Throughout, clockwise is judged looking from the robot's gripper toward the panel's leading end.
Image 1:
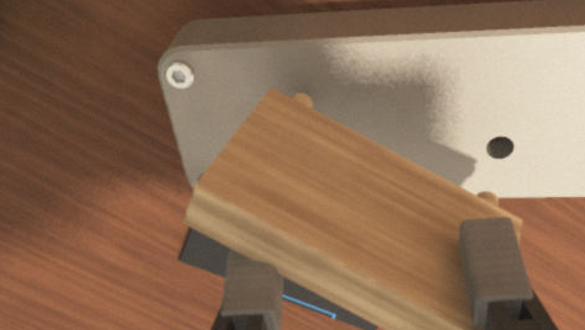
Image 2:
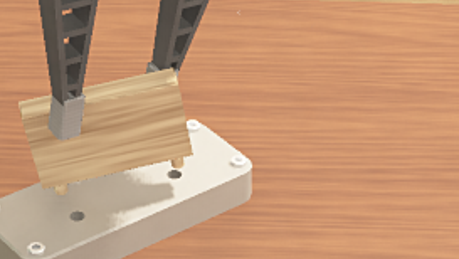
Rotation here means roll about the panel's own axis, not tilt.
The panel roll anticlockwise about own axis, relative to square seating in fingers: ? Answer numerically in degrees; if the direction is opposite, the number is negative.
-27.7
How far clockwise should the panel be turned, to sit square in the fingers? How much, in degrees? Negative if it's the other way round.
-27.7
